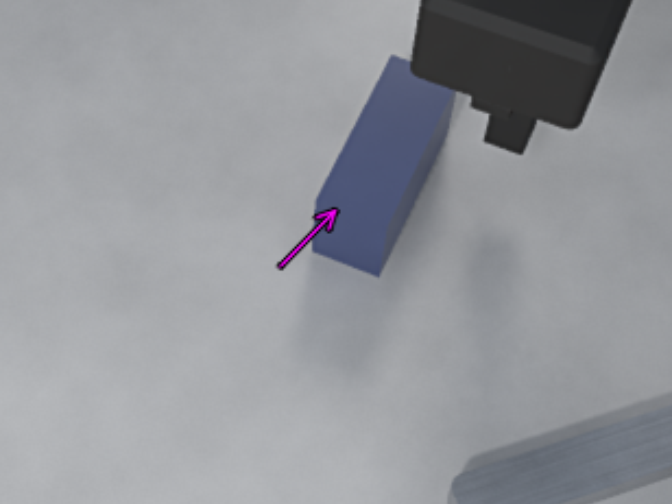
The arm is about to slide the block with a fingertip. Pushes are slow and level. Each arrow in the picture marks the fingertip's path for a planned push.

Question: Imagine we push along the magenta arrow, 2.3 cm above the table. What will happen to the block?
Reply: It slides along with almost no turn.
